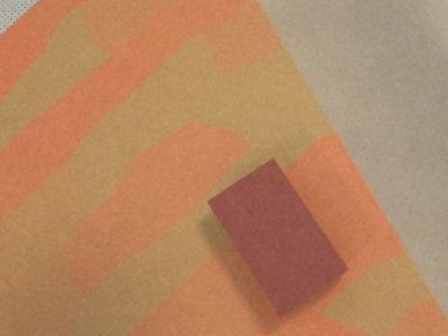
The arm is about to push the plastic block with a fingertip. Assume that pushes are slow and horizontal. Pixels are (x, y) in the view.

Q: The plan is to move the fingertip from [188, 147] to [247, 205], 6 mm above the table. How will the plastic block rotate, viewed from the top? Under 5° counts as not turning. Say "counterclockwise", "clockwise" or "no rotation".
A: no rotation
